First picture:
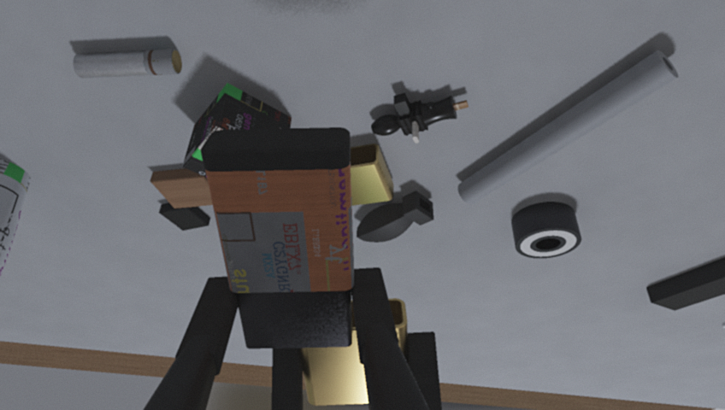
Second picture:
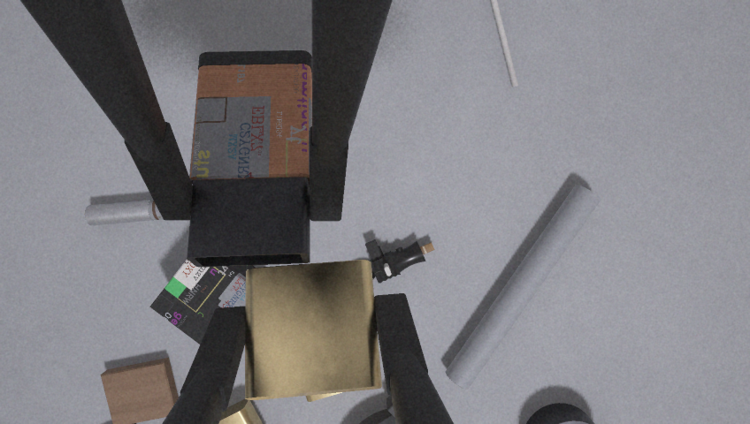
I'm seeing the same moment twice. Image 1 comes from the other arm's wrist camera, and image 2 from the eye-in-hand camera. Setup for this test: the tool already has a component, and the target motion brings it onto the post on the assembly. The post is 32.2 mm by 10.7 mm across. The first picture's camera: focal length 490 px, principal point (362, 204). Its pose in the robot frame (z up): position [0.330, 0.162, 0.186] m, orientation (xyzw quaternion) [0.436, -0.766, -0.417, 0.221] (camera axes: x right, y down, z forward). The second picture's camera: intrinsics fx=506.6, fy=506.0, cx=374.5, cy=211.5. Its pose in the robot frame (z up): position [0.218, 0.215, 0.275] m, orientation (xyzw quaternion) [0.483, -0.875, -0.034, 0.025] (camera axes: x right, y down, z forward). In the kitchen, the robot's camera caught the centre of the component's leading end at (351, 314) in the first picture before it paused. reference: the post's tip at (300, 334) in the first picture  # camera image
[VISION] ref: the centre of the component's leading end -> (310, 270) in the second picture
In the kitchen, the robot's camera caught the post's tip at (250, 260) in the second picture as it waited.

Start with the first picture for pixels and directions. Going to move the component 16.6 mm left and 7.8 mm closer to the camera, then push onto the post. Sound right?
No. Swing the component's rear end 2° left, pivoting on its leading end. Then make that move, and slide it straight on.

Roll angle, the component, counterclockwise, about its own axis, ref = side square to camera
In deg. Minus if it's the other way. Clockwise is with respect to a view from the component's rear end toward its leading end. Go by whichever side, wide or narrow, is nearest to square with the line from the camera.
4
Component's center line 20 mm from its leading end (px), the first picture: (355, 358)
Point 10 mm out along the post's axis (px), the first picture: (303, 357)
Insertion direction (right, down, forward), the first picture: [-0.02, -0.86, -0.51]
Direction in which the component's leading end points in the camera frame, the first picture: [-0.06, -0.87, -0.49]
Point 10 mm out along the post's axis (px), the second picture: (249, 296)
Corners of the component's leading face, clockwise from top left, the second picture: (243, 268), (371, 258), (370, 272), (253, 281)
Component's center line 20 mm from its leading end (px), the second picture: (313, 339)
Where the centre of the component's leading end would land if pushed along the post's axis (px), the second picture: (310, 266)
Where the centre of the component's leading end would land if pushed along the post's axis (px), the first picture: (351, 312)
